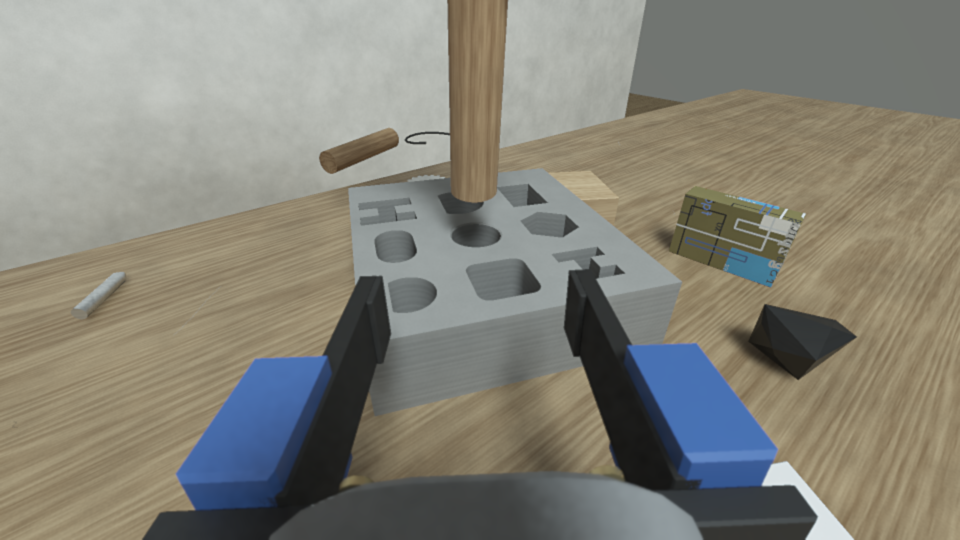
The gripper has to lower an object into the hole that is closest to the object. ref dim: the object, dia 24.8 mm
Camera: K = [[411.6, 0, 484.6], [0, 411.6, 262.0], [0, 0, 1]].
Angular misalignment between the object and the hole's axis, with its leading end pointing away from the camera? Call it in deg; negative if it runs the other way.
6
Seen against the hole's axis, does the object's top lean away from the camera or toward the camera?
toward
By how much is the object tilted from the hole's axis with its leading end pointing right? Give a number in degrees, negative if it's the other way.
-1
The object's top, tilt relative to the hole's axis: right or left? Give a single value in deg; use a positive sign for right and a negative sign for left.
1
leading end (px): (473, 190)
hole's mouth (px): (476, 234)
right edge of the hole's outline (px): (500, 234)
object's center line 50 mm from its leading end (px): (475, 94)
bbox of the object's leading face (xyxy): [450, 179, 496, 202]
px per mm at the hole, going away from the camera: 0.8
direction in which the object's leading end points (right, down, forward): [-0.04, 0.78, 0.63]
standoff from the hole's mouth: 28.6 mm
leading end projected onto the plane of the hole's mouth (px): (474, 237)
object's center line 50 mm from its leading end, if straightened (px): (473, 91)
